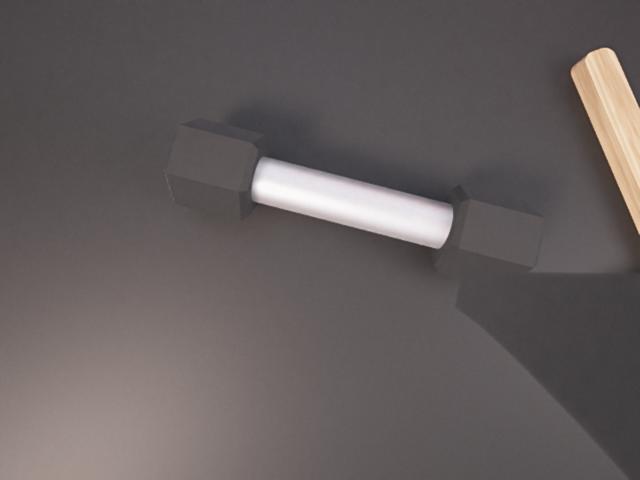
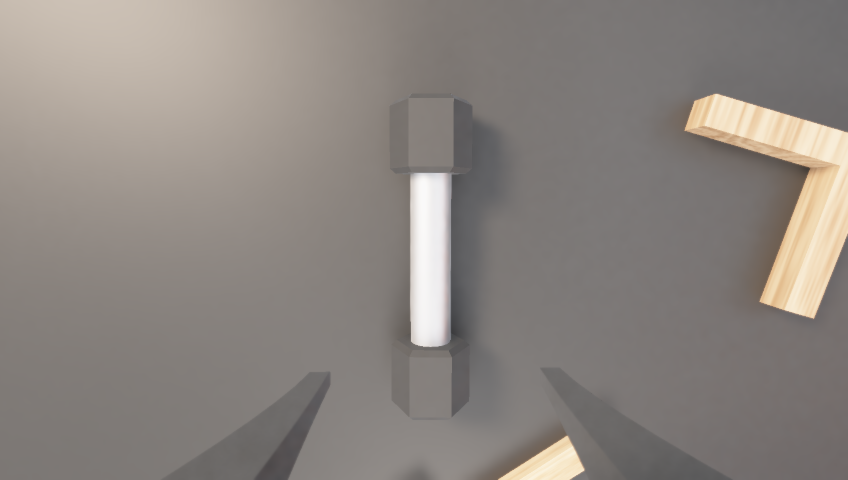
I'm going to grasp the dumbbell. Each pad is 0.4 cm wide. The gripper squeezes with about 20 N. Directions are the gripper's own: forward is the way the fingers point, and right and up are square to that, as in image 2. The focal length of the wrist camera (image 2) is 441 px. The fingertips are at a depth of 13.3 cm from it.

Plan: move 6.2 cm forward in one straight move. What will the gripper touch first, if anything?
Nothing
